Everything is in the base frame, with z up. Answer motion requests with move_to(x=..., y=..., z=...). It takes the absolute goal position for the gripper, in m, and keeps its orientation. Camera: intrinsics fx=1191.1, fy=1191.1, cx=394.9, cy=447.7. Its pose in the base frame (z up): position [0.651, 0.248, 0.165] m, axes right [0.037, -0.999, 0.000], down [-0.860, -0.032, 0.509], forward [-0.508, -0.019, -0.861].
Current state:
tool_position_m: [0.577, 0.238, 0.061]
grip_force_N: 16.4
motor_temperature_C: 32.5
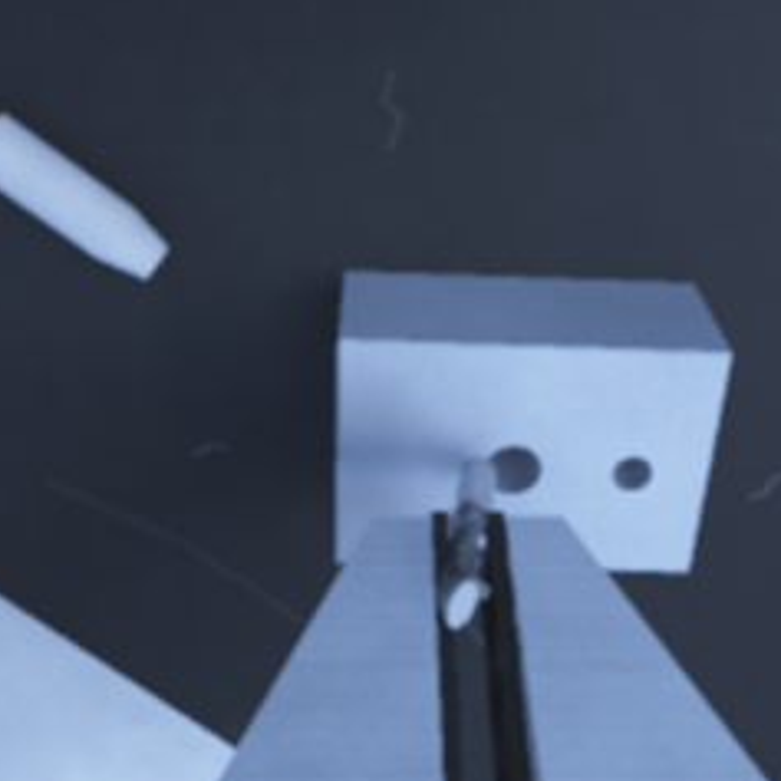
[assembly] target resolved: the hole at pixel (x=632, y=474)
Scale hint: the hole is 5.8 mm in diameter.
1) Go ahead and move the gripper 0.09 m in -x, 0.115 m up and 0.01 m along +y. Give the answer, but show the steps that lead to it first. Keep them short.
Now at [0.577, 0.238, 0.061]
Move by [-0.090, 0.010, 0.115]
x: 0.577 - 0.090 = 0.487
y: 0.238 + 0.010 = 0.248
z: 0.061 + 0.115 = 0.176
Final answer: move_to(x=0.487, y=0.248, z=0.176)
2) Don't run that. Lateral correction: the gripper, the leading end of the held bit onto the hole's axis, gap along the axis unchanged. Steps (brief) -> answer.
Now at [0.577, 0.238, 0.061]
Move by [-0.001, -0.022, 0.000]
x: 0.577 - 0.001 = 0.576
y: 0.238 - 0.022 = 0.216
z: 0.061 + 0.000 = 0.061
Final answer: move_to(x=0.576, y=0.216, z=0.061)
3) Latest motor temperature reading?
32.5 C
